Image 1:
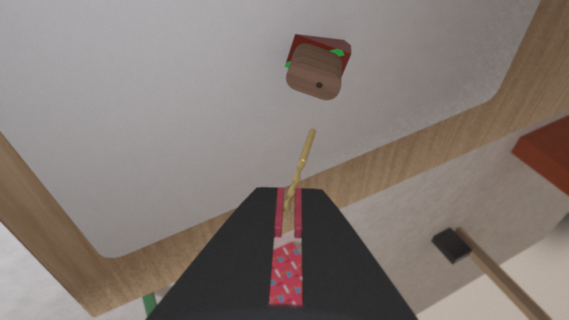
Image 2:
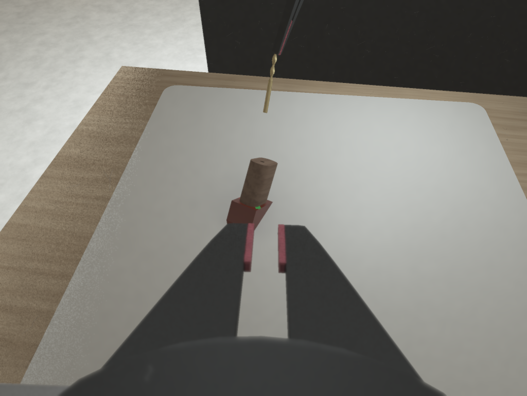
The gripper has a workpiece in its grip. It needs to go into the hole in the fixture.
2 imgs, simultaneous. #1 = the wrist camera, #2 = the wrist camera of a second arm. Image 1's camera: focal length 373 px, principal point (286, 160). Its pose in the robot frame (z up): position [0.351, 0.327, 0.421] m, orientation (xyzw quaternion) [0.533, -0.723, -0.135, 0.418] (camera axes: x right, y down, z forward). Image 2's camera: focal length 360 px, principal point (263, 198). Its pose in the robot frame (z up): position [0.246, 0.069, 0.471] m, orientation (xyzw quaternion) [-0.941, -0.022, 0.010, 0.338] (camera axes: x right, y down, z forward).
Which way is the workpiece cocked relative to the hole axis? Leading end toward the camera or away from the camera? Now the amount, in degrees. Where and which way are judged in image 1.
toward, 6.7 degrees

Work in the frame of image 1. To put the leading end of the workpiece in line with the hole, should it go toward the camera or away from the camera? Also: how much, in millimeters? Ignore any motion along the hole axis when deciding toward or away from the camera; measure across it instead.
toward, 7.3 mm
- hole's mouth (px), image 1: (319, 85)
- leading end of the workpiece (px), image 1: (312, 130)
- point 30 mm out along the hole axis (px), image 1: (315, 113)
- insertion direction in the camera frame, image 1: [0.13, -0.57, 0.81]
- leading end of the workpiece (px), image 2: (265, 112)
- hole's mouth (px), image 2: (262, 161)
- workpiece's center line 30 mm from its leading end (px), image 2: (273, 67)
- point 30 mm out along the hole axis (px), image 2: (273, 120)
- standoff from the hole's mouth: 33.0 mm
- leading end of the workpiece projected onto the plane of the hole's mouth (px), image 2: (252, 158)
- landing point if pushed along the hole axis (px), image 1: (317, 98)

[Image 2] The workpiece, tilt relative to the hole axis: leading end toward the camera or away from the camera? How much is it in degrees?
toward, 7.4 degrees

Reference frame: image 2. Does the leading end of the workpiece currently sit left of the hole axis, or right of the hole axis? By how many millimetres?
left, 7.2 mm
